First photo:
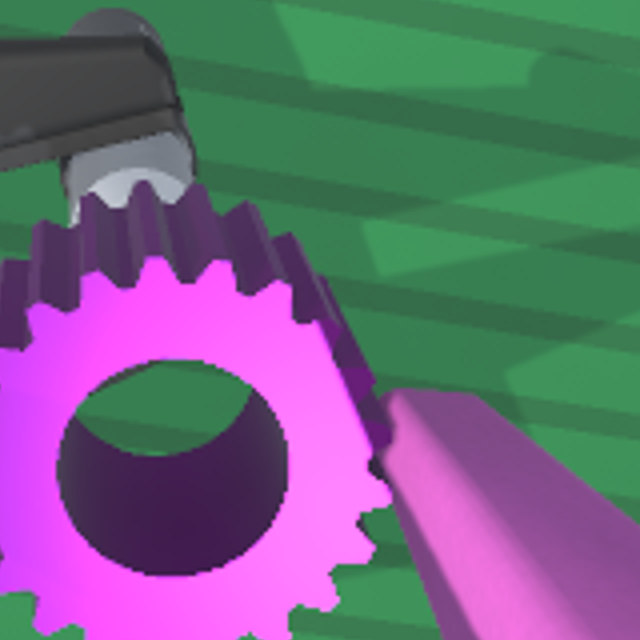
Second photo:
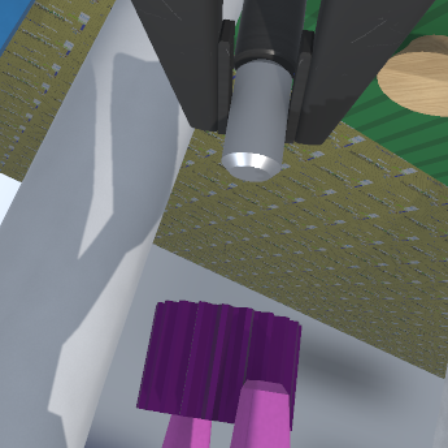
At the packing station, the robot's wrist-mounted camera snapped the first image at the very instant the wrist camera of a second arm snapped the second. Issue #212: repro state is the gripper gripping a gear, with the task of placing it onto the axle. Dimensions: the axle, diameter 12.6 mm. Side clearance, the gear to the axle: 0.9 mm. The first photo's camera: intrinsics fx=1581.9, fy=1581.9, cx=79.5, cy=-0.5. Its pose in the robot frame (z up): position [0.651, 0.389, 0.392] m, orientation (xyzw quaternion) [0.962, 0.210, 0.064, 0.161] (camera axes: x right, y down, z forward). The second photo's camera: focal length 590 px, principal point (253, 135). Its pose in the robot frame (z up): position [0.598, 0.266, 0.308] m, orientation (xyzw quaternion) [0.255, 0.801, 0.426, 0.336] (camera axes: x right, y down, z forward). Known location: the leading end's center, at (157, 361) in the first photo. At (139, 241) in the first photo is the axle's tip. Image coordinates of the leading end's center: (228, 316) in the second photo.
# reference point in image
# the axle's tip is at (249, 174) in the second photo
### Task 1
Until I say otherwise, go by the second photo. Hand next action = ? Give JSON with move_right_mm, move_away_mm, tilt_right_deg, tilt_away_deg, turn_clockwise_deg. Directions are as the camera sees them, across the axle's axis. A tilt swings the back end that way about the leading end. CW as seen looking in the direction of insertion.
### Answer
{"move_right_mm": 0.0, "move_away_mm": 0.0, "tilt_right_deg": 0, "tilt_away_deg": 0, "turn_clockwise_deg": 0}
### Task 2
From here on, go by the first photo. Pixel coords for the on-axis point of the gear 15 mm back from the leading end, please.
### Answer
(170, 451)
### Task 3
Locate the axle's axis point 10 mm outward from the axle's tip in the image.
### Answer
(144, 278)
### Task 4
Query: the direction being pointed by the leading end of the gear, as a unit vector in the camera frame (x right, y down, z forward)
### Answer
[-0.01, -0.16, 0.99]
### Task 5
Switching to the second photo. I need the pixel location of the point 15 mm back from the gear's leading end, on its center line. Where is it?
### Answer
(216, 403)
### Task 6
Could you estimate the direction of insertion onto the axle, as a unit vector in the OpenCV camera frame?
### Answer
[0.13, -0.90, 0.42]
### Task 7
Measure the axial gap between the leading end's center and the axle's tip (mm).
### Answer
29 mm
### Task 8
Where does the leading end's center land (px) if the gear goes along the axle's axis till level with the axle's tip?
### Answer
(249, 174)
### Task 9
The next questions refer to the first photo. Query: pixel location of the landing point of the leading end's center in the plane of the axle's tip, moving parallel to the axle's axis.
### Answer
(139, 241)
